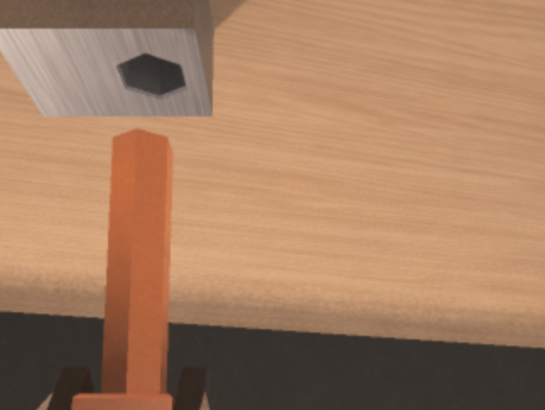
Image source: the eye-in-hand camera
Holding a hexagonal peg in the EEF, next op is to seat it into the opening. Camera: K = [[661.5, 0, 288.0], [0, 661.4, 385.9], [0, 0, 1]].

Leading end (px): (143, 145)
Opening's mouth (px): (153, 77)
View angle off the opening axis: 56 degrees
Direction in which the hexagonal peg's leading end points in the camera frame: [0.00, -0.99, 0.16]
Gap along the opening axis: 20 mm
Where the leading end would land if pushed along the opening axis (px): (146, 75)

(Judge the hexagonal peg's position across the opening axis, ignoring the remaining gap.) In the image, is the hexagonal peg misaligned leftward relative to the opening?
Yes

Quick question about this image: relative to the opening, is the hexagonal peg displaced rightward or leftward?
It's displaced leftward.

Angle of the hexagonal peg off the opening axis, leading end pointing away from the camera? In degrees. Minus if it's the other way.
0
